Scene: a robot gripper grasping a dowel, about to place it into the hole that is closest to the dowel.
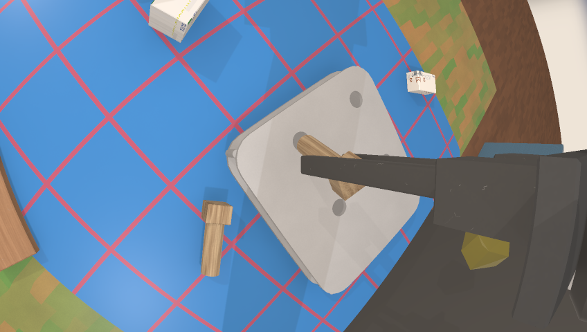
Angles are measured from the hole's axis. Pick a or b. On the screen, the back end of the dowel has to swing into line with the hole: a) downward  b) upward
b
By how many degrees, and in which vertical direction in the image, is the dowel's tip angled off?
22° up
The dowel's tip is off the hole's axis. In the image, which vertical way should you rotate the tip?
Down
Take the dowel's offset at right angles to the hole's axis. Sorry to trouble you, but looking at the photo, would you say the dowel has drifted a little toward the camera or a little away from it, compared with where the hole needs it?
toward
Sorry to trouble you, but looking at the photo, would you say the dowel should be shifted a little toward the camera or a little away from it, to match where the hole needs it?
away
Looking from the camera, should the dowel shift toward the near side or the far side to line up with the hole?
Far side
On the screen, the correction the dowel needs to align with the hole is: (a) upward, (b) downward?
(a) upward
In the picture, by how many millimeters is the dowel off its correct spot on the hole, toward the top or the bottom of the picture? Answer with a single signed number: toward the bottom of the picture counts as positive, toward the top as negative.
+2.0 mm
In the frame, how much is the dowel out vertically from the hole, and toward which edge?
2.0 mm, toward the bottom edge
